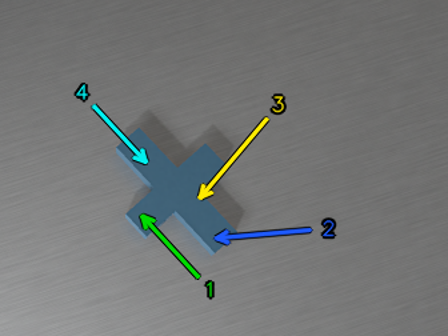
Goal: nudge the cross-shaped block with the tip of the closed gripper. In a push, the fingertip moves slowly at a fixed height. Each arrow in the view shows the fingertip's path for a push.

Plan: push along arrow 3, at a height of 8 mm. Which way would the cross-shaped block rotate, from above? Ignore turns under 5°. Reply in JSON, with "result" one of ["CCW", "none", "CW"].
{"result": "CW"}
